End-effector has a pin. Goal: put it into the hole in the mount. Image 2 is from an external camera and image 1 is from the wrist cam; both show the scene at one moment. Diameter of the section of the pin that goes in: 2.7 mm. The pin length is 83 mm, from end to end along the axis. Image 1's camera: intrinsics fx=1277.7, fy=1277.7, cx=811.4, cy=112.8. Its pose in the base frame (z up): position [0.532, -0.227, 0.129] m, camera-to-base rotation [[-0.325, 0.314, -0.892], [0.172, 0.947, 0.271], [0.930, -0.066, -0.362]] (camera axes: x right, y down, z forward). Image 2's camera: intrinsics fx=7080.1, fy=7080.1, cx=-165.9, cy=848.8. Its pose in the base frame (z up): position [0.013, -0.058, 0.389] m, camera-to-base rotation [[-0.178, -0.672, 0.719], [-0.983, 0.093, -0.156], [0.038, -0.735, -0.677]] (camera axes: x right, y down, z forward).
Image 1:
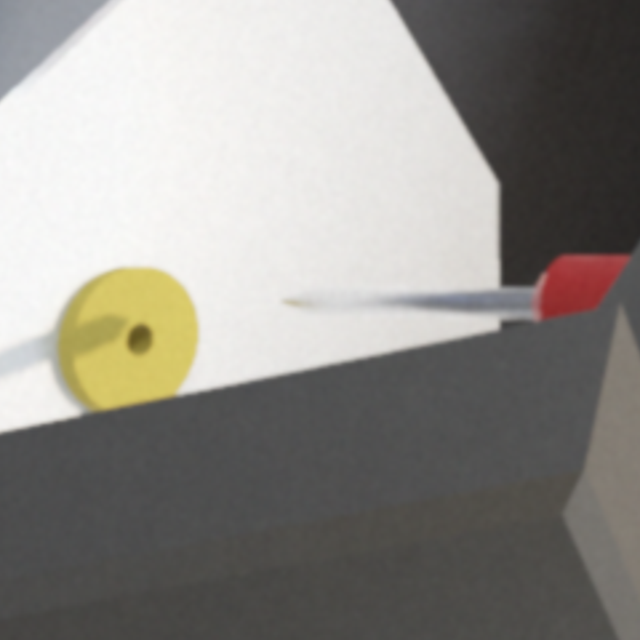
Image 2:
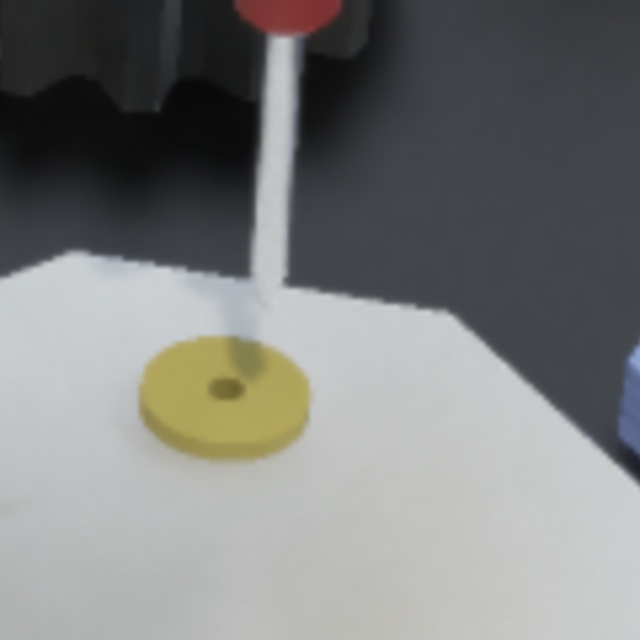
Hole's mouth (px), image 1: (140, 339)
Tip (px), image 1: (281, 300)
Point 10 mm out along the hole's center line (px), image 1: (220, 339)
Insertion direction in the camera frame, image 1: [-0.93, 0.07, 0.36]
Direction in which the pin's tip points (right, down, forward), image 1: [-0.94, 0.04, 0.34]
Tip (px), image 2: (265, 311)
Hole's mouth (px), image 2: (225, 389)
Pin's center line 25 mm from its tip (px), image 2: (283, 62)
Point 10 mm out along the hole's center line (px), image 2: (234, 293)
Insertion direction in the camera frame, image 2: [-0.04, 0.73, 0.68]
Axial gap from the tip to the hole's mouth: 12.5 mm
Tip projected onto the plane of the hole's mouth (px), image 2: (253, 432)
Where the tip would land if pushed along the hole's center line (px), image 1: (182, 302)

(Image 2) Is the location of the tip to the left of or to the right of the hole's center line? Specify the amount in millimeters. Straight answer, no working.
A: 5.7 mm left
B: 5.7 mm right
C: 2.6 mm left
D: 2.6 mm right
D

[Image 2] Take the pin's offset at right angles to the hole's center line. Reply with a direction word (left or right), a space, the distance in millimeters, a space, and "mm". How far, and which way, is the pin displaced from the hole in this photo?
right 2.6 mm

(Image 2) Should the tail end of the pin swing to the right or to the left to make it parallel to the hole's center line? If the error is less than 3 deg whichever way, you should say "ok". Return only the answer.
ok

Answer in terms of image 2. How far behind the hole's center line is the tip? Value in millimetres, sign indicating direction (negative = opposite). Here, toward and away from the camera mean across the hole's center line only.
-5.2

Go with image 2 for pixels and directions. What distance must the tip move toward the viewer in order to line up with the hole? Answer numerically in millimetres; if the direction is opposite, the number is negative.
-5.2

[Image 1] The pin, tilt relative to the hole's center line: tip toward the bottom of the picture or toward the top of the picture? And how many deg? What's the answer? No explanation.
Up, 1 deg
